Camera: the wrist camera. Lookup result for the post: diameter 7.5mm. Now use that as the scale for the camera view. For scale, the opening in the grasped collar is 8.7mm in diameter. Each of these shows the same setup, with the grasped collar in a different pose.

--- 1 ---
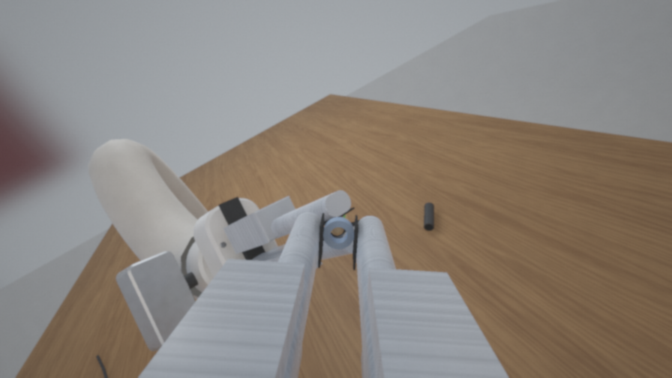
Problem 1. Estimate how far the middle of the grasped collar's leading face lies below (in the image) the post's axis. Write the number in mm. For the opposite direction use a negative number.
-1.0
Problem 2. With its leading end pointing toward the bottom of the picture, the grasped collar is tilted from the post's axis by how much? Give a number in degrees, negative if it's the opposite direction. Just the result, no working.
-13
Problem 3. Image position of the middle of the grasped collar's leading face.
(338, 230)

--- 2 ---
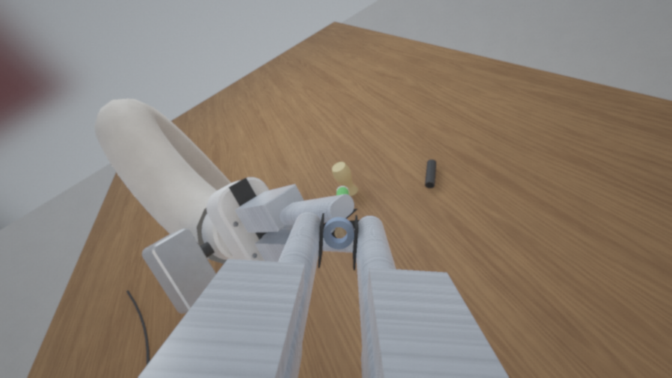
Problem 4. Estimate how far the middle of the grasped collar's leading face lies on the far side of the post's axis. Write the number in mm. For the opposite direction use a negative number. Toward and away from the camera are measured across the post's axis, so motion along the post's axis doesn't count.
-13.4
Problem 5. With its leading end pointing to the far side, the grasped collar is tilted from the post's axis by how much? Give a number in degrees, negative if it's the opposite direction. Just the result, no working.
0
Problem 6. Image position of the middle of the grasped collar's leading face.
(338, 230)

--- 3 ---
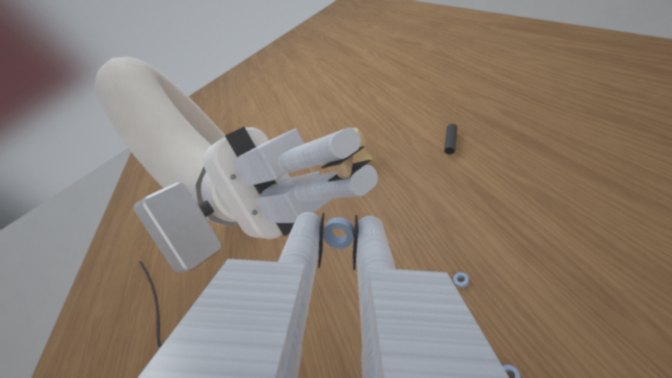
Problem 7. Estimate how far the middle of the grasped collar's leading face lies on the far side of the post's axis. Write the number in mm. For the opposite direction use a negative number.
+28.3
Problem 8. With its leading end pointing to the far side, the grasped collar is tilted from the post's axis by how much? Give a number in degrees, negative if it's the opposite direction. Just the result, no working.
-7
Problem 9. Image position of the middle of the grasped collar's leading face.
(340, 230)

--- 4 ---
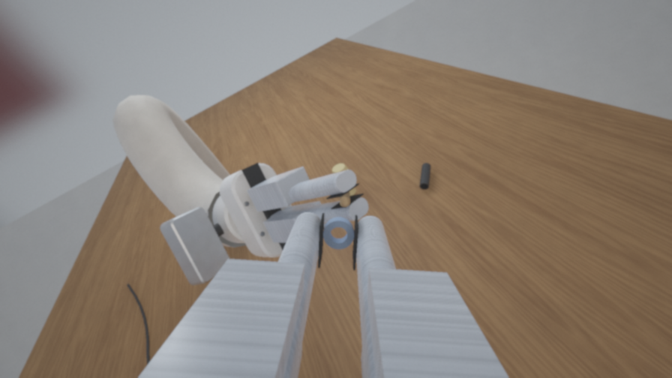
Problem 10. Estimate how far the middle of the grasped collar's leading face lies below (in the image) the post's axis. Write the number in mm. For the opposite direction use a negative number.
-0.7
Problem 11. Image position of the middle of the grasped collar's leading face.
(338, 230)

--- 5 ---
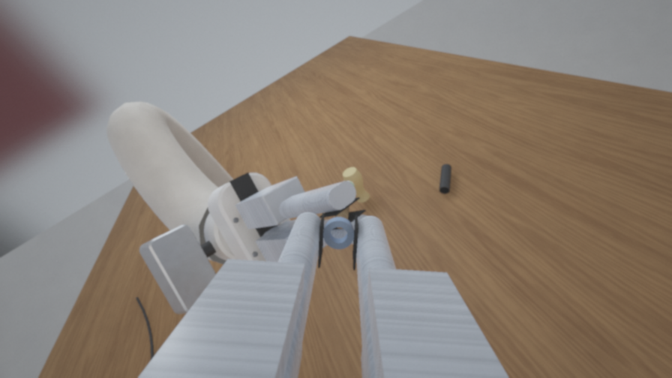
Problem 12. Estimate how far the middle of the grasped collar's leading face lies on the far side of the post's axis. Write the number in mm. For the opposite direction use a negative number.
-0.1
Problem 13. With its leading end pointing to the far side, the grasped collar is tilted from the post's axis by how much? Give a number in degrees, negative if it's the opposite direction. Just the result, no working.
-2
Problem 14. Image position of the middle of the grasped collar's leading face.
(338, 230)

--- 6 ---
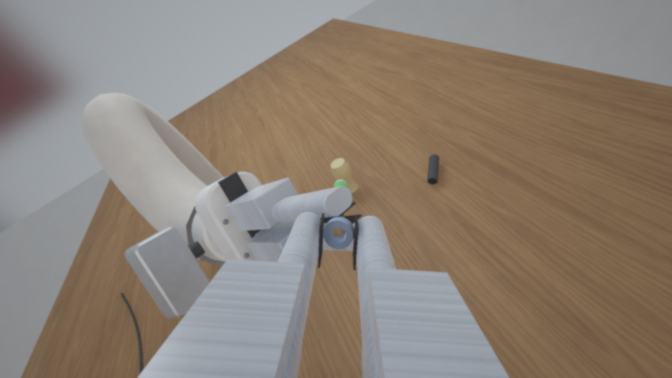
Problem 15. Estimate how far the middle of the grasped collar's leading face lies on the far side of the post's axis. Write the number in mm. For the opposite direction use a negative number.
-3.3
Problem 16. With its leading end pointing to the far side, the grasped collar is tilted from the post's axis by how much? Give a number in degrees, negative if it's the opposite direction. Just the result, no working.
0
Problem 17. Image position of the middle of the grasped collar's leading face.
(340, 231)

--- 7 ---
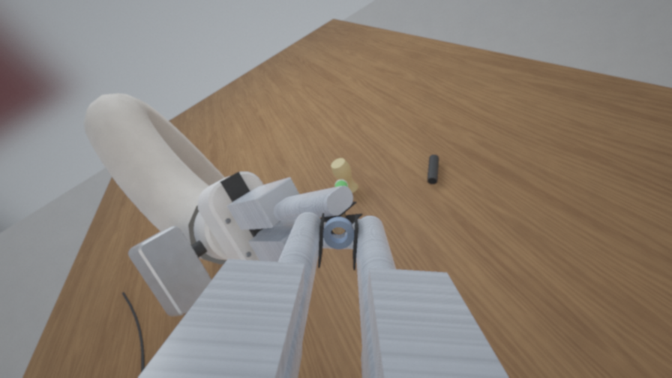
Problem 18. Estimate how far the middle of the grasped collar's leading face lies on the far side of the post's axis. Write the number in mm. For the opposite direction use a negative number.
-4.0
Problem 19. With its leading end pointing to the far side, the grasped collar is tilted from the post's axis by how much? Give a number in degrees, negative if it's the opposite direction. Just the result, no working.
0
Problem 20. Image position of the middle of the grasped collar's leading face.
(338, 230)

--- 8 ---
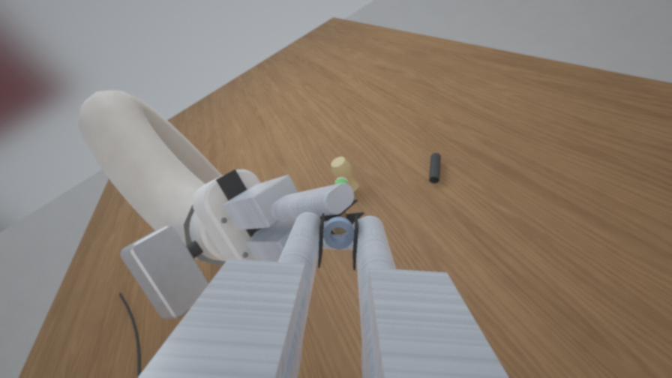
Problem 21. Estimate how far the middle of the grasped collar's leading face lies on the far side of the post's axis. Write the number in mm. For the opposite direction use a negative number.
0.0
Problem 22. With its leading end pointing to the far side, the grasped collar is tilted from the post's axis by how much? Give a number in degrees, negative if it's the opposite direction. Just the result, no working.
0
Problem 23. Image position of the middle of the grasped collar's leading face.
(338, 230)
